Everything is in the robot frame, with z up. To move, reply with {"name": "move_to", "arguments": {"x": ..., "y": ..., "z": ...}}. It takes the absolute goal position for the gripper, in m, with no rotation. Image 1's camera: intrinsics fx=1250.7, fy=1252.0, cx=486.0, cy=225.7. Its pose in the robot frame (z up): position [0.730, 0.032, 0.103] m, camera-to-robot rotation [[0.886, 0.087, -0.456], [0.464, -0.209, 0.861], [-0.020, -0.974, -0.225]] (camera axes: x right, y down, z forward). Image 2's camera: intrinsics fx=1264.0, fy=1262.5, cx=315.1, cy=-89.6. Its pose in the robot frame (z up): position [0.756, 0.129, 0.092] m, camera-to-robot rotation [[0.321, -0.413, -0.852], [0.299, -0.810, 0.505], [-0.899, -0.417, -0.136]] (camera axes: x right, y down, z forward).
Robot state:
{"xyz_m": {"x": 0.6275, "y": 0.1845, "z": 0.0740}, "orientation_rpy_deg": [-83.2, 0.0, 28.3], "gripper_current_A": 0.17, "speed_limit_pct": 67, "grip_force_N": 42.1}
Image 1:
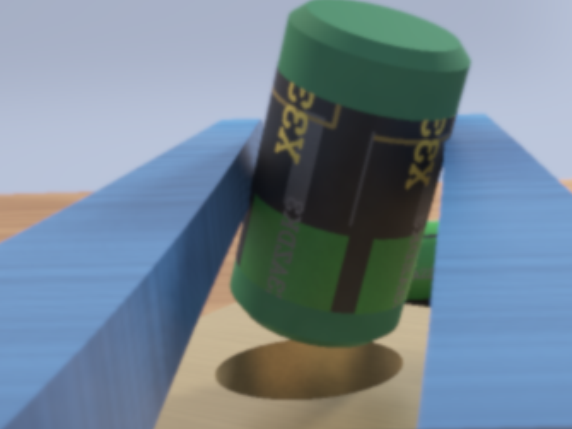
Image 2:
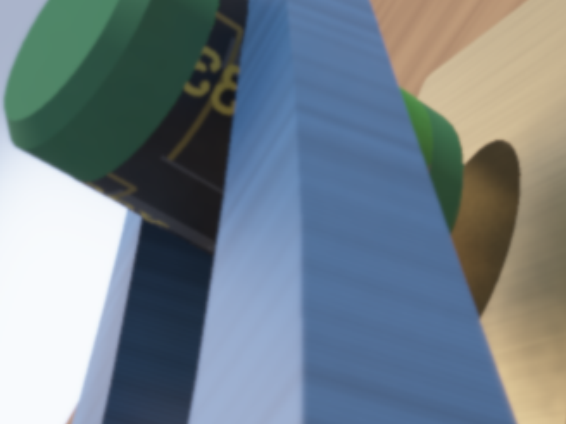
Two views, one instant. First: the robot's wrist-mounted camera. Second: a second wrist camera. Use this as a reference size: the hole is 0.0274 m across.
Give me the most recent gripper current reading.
0.17 A
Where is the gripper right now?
{"x": 0.6275, "y": 0.1845, "z": 0.0740}
